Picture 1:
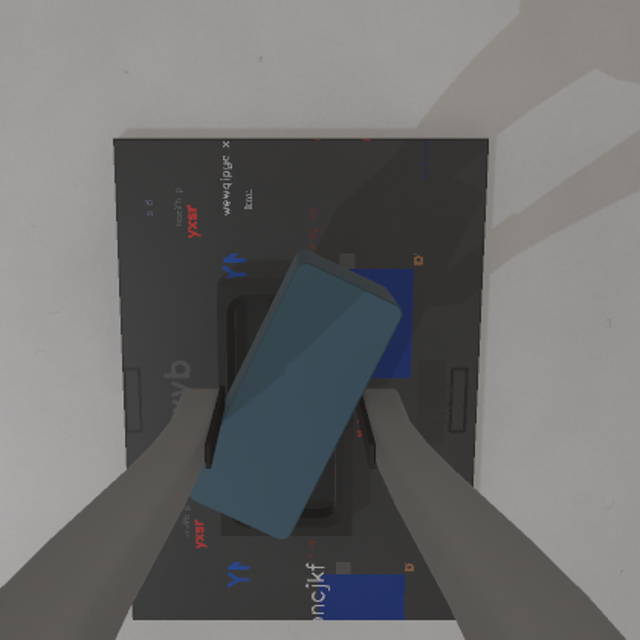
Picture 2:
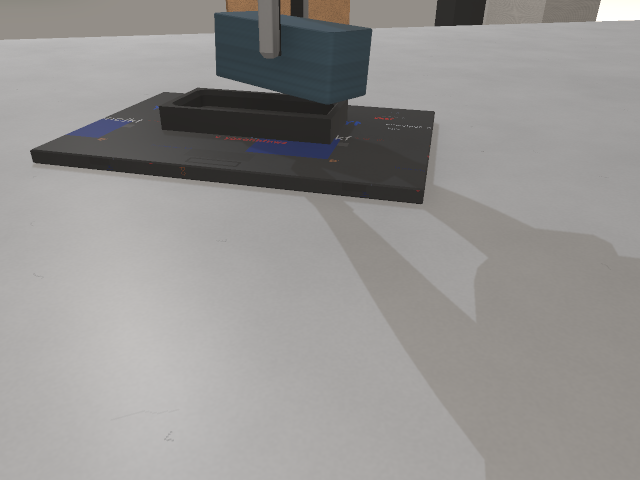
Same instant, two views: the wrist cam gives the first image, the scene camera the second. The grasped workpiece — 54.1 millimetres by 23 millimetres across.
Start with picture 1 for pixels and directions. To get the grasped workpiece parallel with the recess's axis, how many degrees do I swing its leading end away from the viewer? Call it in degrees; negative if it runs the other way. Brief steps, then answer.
If it were straight, the grasped workpiece would be seen about 19° from end-on
It's seen about 16° from end-on
Its rear end leans 19 - 16 = 3° toward the viewer, so its leading end points away from the viewer
Answer: -3
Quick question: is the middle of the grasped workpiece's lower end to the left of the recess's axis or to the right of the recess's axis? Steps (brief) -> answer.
Leading end at (293, 373), recess at (286, 414)
Gap along the axis ≈ 7.3 mm
Pushed straight in, it lands at (293, 363)
Its miss has a component of 7.0 px to the right
Scale that way ≈ 4.18 px/mm
Offset = 7.0 / 4.18 = 1.7 mm
Answer: Right
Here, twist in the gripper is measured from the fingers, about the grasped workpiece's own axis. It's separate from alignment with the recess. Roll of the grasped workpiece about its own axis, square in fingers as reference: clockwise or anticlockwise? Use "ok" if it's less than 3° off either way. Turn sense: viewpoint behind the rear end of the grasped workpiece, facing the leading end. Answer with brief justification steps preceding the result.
Across its leading end, its midline runs from (247, 352) to (338, 395)
Square in the fingers, that would run from (243, 373) to (343, 373)
So it's rolled about 26° clockwise
Answer: Clockwise
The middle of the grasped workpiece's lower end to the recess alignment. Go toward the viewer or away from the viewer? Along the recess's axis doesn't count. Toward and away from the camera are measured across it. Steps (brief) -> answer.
Picture 1: leading end at (293, 373), recess at (286, 414)
Picture 2: leading end at (288, 84), recess at (257, 101)
Let g be the gap along the axis, d the offset away from picture 1's camera, and s the offset to the right in picture 1
s ≈ 1.7 mm
In picture 1 it looks -9.1 mm out along the axis: 0.37 g + 0.93 d - 0.01 s = -9.1
In picture 2 it looks 5.8 mm out along the axis: 0.97 g + 0.08 d - 0.22 s = 5.8
Solving: g = 7.4 mm, d = -12.7 mm
Answer: Away
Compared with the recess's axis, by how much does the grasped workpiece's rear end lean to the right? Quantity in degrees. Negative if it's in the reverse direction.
0
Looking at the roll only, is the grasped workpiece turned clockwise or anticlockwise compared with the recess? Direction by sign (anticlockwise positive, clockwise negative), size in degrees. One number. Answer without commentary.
-26
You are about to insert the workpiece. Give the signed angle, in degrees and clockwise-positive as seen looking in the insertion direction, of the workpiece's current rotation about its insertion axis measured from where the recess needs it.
+26°
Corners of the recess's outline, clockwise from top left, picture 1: (233, 302), (338, 302), (335, 521), (236, 521)
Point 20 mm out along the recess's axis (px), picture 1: (285, 450)
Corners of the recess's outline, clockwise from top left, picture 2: (174, 104), (202, 90), (336, 99), (322, 115)
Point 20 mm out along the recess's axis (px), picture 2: (254, 45)
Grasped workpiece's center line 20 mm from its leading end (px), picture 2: (290, 25)
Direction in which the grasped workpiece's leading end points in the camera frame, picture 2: [-0.06, 0.87, 0.48]
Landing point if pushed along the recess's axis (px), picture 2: (288, 105)
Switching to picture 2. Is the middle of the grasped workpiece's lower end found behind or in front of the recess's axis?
In front
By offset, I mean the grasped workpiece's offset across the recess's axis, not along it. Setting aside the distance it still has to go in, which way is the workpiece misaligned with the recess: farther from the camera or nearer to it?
Nearer
